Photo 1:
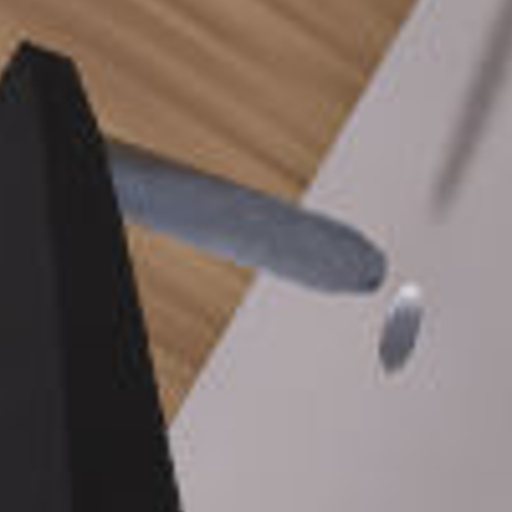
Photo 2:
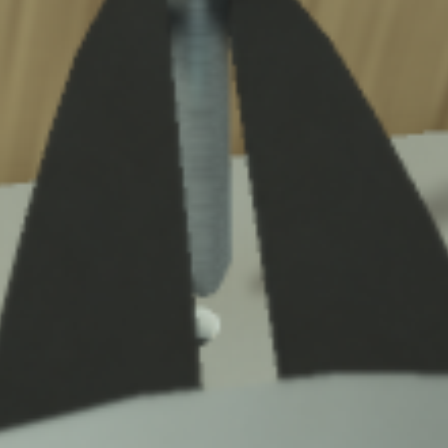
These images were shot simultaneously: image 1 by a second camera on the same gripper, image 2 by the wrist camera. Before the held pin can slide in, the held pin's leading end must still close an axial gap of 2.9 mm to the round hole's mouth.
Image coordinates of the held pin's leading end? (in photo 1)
(375, 273)
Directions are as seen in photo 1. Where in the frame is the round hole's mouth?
(400, 328)
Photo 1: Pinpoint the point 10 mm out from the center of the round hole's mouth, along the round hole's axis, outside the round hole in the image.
(279, 290)
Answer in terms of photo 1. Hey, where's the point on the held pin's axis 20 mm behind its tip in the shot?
(141, 187)
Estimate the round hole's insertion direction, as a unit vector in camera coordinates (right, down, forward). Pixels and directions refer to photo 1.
[0.95, 0.31, 0.09]
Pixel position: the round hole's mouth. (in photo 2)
(184, 328)
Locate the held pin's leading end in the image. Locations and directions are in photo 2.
(202, 285)
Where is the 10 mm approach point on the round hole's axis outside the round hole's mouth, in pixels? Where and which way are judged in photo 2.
(172, 244)
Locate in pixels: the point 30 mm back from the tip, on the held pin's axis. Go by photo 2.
(197, 22)
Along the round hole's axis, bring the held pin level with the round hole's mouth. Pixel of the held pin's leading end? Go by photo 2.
(206, 308)
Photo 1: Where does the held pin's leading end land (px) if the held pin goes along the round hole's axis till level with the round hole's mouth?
(409, 284)
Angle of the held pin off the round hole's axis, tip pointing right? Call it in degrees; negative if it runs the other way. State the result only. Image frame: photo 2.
-5
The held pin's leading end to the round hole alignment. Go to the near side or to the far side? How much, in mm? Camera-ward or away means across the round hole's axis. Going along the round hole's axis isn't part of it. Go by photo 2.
near side, 2.6 mm
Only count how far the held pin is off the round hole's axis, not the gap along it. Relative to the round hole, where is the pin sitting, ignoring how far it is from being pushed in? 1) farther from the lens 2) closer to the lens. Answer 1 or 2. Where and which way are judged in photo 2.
1
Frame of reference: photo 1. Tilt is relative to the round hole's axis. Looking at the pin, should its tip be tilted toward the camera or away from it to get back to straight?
toward
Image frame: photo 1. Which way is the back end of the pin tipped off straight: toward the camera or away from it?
The back end is tipped toward the camera.
